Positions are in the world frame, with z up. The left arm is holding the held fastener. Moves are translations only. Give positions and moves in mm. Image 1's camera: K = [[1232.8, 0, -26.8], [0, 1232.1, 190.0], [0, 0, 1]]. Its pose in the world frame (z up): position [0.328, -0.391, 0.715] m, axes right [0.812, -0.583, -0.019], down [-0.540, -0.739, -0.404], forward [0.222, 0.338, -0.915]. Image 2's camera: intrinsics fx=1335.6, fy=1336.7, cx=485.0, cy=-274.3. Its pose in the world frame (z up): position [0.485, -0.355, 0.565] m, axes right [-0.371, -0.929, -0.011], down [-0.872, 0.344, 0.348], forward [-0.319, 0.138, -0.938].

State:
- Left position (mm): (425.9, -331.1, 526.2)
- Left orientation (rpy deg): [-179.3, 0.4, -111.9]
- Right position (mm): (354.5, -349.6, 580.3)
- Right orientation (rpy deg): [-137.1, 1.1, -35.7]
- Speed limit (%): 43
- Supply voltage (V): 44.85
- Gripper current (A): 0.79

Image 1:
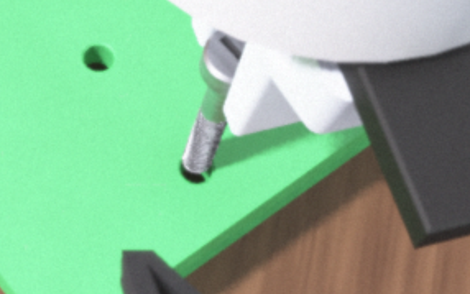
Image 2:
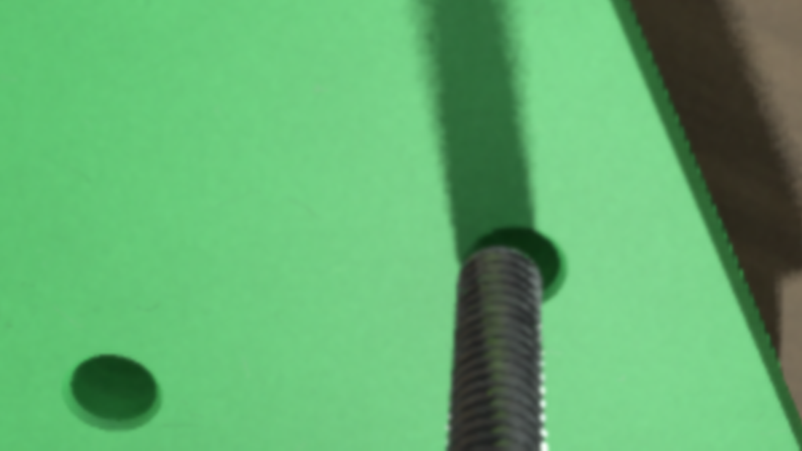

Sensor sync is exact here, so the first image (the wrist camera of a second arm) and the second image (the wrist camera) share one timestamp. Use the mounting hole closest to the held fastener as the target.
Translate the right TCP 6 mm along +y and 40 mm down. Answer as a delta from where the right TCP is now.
(0.0, 6.0, -40.0)

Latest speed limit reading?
43%
